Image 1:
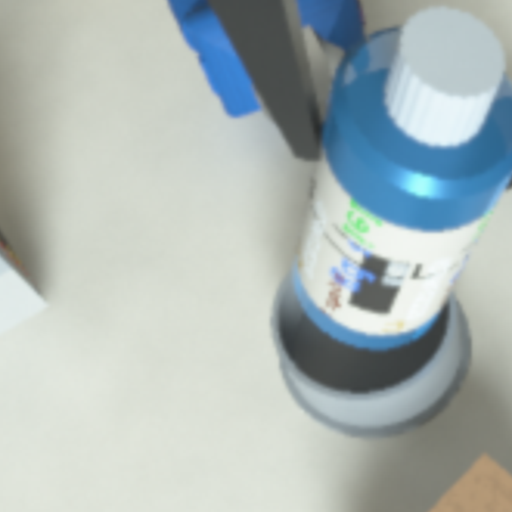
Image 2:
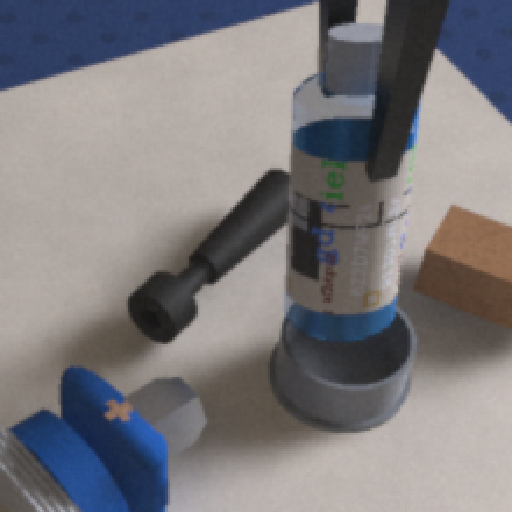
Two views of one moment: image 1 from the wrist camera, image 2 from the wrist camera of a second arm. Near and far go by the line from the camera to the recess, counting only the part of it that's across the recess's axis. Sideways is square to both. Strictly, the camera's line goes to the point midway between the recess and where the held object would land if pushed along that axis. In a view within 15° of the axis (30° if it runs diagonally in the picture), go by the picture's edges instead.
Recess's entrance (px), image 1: (363, 314)
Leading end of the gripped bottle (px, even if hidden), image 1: (368, 283)
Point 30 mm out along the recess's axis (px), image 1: (337, 241)
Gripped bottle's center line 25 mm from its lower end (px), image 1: (390, 224)
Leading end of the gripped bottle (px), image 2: (338, 316)
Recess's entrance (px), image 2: (348, 336)
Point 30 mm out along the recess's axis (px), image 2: (367, 259)
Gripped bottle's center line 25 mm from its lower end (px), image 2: (345, 234)
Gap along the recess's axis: 6.9 mm
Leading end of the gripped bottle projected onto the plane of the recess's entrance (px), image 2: (334, 333)
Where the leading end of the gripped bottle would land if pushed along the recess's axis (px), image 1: (373, 299)
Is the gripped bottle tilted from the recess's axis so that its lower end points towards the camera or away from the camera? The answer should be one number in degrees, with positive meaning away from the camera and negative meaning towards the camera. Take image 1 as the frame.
7
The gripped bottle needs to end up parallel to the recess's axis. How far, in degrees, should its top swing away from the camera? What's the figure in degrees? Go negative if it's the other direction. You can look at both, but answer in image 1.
7
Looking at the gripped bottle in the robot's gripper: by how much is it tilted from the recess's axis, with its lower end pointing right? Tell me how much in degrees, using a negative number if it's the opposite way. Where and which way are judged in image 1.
-17
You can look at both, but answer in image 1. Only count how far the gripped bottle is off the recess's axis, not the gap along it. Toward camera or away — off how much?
2.8 mm away from the camera.
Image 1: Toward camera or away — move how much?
2.8 mm toward the camera.
